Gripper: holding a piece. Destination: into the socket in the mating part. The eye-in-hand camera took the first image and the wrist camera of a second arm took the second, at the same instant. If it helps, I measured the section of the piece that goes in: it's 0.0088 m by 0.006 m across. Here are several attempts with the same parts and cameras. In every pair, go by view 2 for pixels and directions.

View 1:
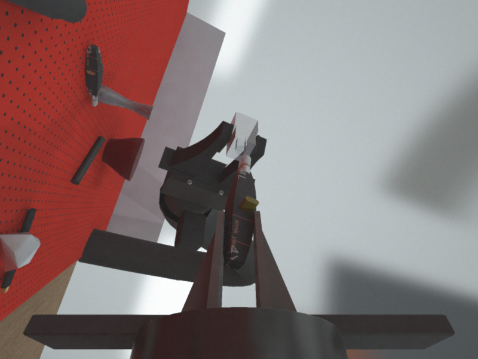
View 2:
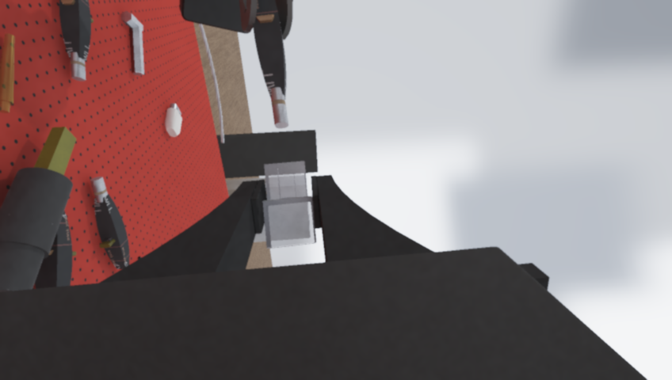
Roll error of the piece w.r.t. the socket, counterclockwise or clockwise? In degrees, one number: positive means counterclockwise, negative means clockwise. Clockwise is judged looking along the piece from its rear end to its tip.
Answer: -3.2

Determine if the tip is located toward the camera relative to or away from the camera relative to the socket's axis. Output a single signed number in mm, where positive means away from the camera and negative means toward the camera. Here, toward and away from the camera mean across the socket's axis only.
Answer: 9.1

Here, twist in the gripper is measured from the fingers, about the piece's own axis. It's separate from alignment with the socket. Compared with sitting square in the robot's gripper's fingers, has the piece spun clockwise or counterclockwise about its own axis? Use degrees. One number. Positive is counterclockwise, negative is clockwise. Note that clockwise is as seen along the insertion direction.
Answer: -26.3
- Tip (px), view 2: [281, 125]
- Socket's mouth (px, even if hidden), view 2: [285, 167]
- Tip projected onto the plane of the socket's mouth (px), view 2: [286, 171]

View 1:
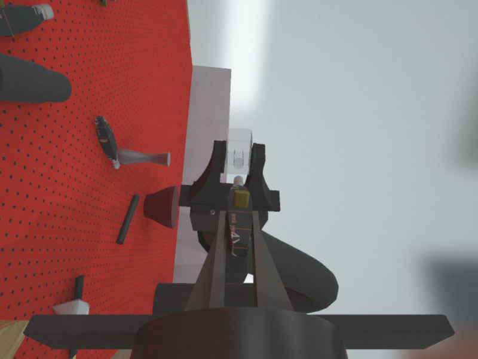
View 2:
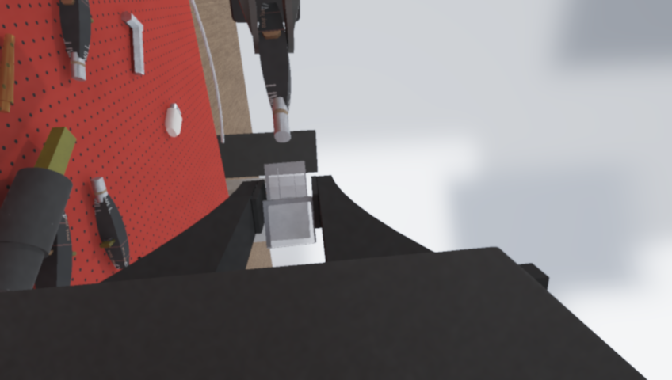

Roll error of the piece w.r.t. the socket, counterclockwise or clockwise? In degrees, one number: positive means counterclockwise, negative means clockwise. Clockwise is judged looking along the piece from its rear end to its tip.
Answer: -3.1

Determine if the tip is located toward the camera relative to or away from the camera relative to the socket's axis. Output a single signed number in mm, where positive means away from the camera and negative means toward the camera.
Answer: -7.0

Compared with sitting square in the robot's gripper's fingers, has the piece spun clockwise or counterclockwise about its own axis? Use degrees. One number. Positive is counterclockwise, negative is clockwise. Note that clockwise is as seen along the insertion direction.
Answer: -6.2

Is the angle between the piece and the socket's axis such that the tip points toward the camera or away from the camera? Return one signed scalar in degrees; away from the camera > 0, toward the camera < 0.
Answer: -15.4
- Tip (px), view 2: [282, 136]
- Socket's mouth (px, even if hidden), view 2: [285, 167]
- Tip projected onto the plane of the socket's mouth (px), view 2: [284, 163]

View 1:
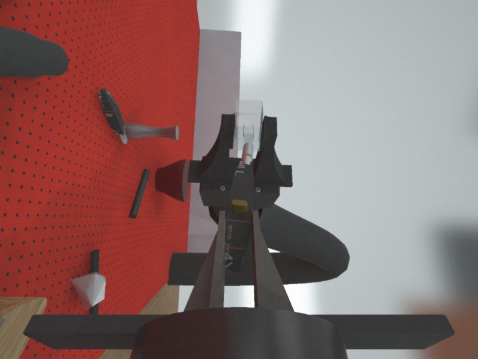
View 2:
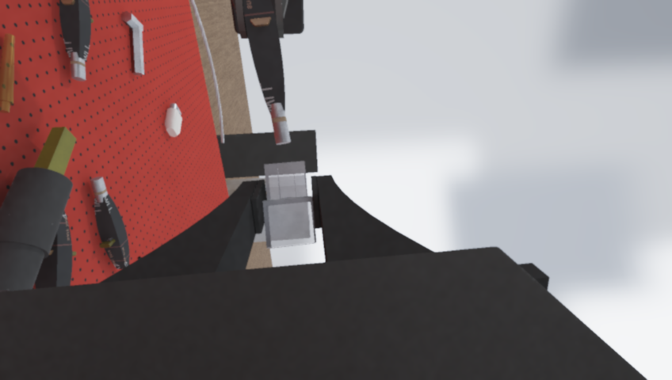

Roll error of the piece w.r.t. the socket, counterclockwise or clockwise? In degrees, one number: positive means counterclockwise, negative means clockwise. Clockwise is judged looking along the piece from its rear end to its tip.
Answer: 1.0

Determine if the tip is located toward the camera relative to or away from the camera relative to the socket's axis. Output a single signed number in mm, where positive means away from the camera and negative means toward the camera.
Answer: 1.7

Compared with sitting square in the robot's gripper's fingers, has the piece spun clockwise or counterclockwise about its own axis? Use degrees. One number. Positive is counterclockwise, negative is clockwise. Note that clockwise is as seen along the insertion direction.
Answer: 0.8

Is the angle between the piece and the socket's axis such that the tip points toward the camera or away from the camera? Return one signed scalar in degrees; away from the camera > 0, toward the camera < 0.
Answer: 11.5
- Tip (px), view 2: [283, 143]
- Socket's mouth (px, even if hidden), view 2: [285, 167]
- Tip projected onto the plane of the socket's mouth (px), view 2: [285, 168]

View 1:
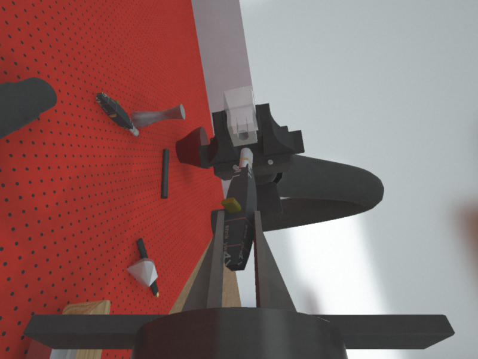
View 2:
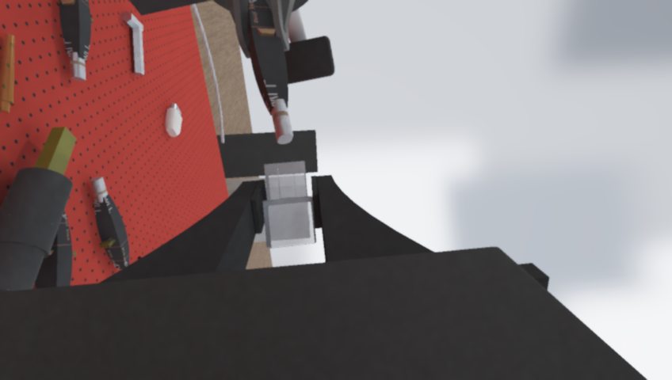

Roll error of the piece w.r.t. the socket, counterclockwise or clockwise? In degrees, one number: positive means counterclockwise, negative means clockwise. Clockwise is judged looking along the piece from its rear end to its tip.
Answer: 14.9

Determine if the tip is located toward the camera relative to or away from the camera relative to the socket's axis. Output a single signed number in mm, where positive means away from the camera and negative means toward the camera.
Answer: -4.4

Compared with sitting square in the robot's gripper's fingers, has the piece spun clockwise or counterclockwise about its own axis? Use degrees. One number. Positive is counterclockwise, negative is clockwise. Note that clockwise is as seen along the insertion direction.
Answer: 26.2

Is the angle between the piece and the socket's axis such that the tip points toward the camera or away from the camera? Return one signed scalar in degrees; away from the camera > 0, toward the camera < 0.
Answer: -9.7
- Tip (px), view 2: [285, 139]
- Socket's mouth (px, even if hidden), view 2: [285, 167]
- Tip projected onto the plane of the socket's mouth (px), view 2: [287, 165]

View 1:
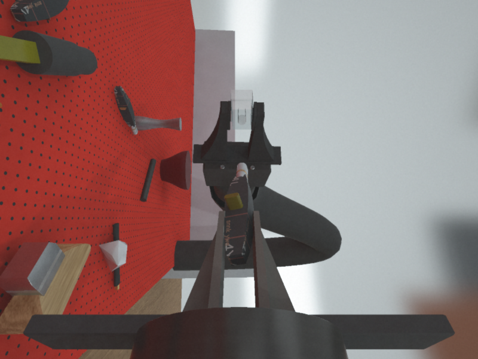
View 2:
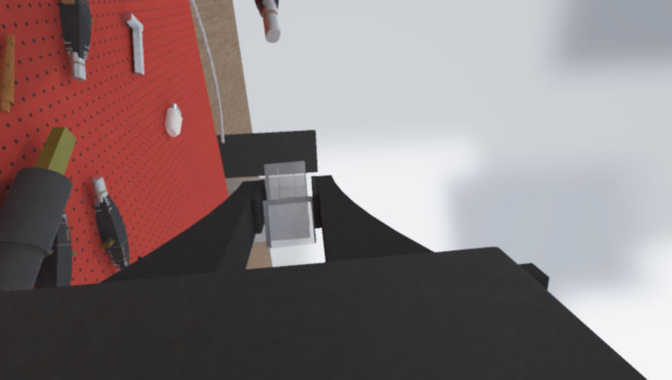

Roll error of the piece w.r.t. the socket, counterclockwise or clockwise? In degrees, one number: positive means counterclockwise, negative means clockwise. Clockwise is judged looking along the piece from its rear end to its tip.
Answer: 16.4

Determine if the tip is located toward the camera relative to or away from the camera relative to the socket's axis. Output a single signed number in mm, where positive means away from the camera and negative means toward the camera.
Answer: -0.2

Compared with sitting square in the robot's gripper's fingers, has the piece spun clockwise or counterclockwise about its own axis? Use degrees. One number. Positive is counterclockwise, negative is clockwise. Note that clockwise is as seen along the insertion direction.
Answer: 16.1

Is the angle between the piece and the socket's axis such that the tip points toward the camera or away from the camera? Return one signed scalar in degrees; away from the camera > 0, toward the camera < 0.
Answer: -10.3
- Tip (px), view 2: [273, 36]
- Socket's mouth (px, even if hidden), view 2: [285, 167]
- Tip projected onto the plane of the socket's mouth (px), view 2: [285, 167]
